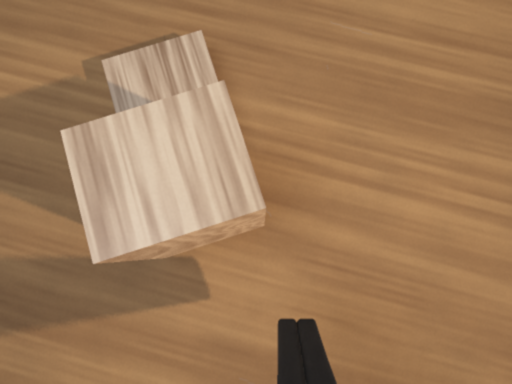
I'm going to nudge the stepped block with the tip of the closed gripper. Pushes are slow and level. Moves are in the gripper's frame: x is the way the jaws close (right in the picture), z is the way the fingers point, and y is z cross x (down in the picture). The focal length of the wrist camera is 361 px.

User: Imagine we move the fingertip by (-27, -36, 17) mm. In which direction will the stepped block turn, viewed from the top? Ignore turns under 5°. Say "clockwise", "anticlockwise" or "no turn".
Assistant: no turn
